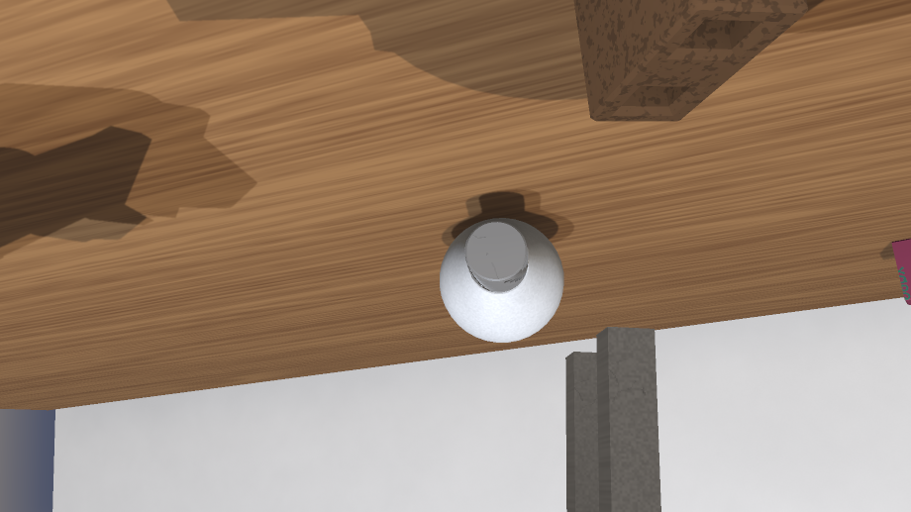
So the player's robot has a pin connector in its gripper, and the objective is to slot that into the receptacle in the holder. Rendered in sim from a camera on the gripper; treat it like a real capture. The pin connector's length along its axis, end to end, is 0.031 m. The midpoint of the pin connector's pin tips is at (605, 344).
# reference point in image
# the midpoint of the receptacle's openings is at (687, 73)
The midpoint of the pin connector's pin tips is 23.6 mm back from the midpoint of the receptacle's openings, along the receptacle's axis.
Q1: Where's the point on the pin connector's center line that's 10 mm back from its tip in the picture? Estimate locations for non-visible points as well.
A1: (607, 466)
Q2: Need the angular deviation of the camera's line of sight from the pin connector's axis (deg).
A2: 80.2 degrees
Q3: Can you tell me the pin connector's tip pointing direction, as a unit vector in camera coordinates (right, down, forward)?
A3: [0.03, -0.96, 0.28]
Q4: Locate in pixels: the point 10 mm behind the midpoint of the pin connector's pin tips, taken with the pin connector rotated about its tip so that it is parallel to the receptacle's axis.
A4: (622, 466)
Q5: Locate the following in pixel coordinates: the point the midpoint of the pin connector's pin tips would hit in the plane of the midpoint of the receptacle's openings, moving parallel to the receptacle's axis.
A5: (570, 87)
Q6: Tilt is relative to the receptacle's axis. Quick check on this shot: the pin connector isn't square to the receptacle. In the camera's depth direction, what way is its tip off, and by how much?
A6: Away from the camera, 3.7°
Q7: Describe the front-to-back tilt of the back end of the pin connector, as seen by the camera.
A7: Leaning toward the camera
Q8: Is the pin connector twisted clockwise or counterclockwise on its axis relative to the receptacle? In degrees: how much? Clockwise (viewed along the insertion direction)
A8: Counterclockwise, 8.3 degrees
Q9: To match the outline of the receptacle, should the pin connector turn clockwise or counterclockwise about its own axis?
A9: Clockwise
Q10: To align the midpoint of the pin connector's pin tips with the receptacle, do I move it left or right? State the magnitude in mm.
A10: Right, 10 mm
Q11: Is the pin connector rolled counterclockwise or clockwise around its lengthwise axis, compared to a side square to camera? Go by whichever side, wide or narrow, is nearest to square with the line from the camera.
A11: Clockwise
